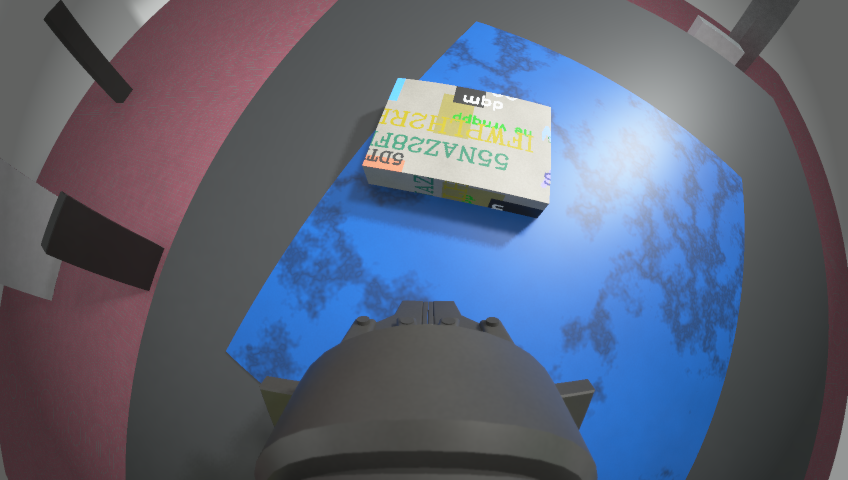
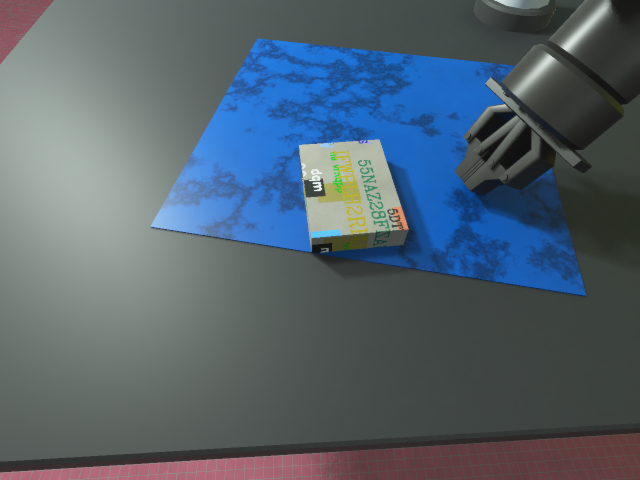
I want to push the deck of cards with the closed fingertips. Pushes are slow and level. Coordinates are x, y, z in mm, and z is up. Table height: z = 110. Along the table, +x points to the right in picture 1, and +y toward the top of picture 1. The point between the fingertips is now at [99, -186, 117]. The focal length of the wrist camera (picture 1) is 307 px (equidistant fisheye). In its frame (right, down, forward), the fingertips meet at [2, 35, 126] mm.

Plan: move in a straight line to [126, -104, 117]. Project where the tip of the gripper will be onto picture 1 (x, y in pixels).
[479, 157]

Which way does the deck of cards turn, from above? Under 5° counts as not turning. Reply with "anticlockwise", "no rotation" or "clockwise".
anticlockwise

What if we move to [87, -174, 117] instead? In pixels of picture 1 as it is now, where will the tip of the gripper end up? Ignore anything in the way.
[398, 295]
